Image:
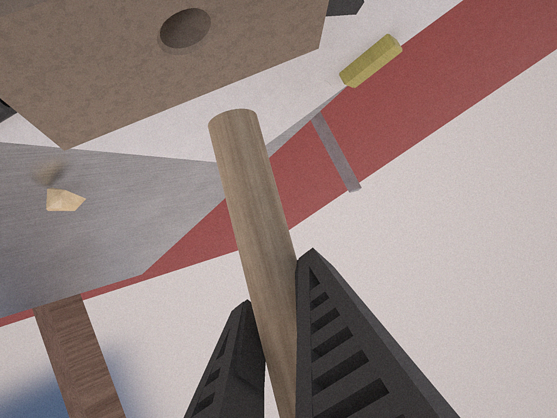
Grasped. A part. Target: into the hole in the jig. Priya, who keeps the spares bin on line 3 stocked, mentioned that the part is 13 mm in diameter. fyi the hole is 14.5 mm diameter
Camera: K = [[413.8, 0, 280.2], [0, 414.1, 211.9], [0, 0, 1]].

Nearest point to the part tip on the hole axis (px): x=230, y=121
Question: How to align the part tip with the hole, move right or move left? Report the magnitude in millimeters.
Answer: Left, 0.3 mm
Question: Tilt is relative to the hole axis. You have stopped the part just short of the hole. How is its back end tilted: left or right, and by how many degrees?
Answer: Left, 10.6°
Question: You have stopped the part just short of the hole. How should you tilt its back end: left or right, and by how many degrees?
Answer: Right, 10.6°
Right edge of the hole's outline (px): x=211, y=21
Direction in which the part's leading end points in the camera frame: [-0.26, -0.94, 0.21]
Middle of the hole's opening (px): x=187, y=32
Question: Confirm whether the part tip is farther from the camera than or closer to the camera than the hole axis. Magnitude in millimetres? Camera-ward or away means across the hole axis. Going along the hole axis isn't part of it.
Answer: Farther, 0.9 mm
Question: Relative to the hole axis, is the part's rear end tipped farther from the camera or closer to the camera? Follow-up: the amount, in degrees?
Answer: Closer, 1.3°
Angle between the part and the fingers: 50.8°
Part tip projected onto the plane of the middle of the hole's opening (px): x=189, y=34
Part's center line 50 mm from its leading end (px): x=283, y=315
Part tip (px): x=232, y=121
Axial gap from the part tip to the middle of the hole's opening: 28.2 mm
